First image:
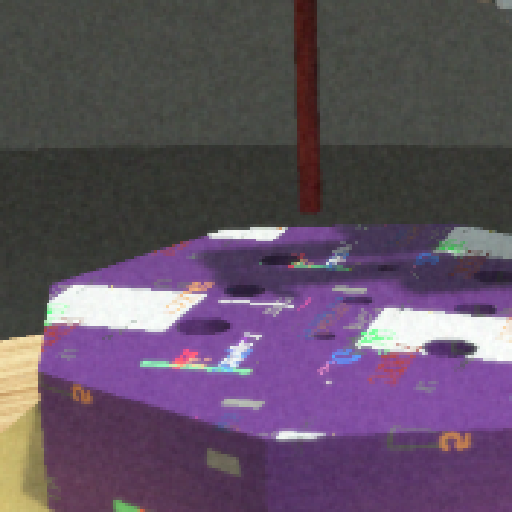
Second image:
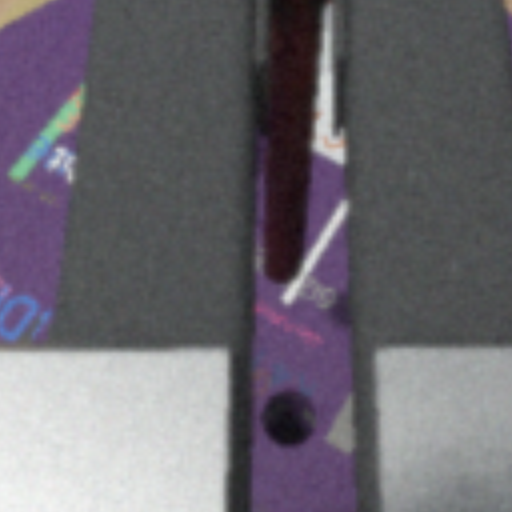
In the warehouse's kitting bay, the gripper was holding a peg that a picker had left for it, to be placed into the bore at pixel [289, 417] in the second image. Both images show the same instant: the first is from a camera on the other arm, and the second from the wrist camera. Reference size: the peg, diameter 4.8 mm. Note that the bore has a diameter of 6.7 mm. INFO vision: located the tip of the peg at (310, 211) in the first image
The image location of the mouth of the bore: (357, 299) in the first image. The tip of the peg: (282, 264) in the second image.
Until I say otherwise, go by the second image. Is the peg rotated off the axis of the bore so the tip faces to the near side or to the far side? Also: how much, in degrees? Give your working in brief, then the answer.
If it were straight, the peg would be seen about 23° from end-on
It's seen about 24° from end-on
Its upper end leans 24 - 23 = 1° to the far side, so its tip points to the near side
So: 1° to the near side

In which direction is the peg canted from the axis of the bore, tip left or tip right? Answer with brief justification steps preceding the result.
Tip at (282, 264)
30 mm back along its center line: (290, 128)
If it were straight, that would be at (277, 134)
The difference has a component of 13.2 px right
At about 10.48 px/mm, that's 13.2 / 10.48 = 1.3 mm
Its upper end leans asin(1.3 / 30) = 2° that way, so its tip points left
So: left

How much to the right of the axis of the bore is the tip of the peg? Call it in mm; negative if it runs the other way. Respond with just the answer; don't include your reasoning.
-0.1

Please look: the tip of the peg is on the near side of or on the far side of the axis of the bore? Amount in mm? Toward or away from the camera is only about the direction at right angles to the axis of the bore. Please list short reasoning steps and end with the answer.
The second image: tip at (282, 264), bore at (289, 417)
The first image: tip at (310, 211), bore at (357, 299)
Let g be the gap along the axis, d the offset away from the second image's camera, and s the offset to the right in the second image
s ≈ -0.1 mm
In the second image it looks 16.1 mm out along the axis: 0.29 g + 0.96 d = 16.1
In the first image it looks 18.6 mm out along the axis: 0.95 g - 0.09 d + 0.28 s = 18.6
Solving: g = 20.6 mm, d = 10.5 mm
So: 10.5 mm to the far side
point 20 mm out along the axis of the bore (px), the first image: (358, 210)
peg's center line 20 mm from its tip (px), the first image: (307, 117)
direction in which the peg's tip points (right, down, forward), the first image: [0.00, 0.90, 0.43]
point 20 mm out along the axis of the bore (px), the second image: (287, 360)
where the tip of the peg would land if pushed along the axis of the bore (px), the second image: (285, 330)
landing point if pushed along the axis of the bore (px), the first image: (310, 304)
